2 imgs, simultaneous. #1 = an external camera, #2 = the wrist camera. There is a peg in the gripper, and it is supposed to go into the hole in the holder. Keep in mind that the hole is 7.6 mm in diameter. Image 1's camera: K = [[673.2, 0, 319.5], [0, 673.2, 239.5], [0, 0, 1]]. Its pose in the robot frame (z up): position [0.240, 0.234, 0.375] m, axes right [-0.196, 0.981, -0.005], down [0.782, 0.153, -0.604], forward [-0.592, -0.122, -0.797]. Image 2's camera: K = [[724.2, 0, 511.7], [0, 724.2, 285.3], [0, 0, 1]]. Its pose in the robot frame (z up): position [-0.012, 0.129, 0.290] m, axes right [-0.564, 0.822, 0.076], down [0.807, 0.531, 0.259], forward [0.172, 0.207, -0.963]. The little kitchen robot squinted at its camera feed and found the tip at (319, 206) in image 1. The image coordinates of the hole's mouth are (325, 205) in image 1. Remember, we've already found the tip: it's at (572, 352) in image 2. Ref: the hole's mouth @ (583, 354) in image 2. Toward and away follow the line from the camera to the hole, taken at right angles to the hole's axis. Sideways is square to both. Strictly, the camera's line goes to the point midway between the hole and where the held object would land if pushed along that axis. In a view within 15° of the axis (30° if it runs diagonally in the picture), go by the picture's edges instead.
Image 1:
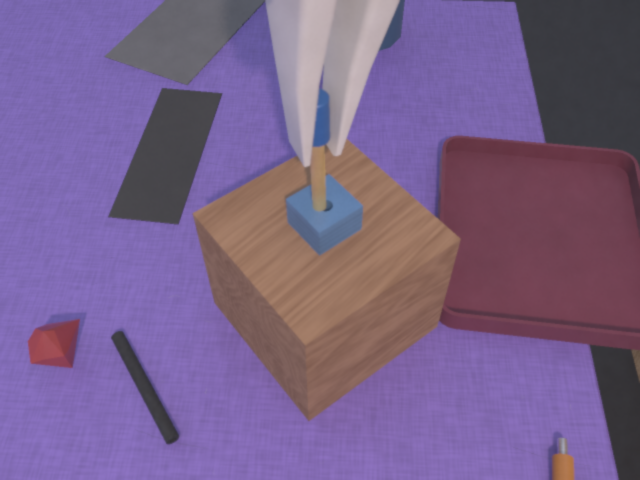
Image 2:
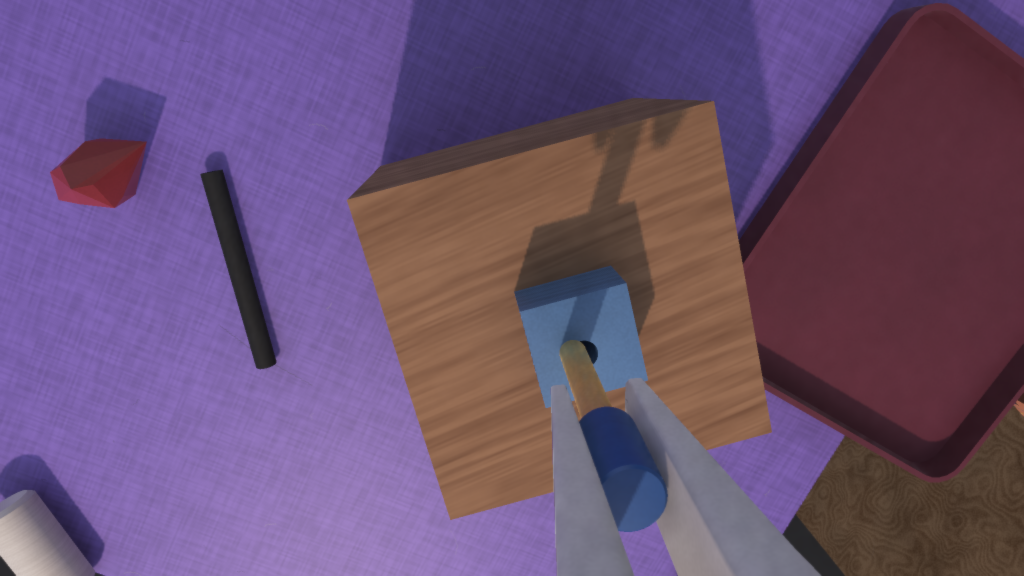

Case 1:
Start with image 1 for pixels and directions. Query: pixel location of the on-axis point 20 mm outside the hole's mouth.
(325, 178)
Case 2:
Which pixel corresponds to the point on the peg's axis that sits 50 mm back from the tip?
(316, 133)
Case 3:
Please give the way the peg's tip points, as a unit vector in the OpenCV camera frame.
[0.03, 0.60, 0.80]
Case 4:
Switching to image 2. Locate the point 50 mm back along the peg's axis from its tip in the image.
(607, 441)
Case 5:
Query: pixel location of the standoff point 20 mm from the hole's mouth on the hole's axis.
(598, 384)
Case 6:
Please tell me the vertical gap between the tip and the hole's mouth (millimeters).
0.2 mm
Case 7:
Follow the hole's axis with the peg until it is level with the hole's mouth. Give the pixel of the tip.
(572, 352)
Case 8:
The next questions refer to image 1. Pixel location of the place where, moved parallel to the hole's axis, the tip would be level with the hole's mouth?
(319, 206)
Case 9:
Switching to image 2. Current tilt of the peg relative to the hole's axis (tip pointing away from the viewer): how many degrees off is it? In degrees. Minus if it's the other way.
1
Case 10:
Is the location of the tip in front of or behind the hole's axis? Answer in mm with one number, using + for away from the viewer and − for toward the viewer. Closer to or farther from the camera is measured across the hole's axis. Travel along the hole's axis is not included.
-1.9
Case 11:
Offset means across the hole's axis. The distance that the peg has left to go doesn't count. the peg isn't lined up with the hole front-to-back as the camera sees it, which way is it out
forward, toward the camera
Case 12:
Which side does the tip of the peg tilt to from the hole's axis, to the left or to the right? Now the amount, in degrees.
right, 1°
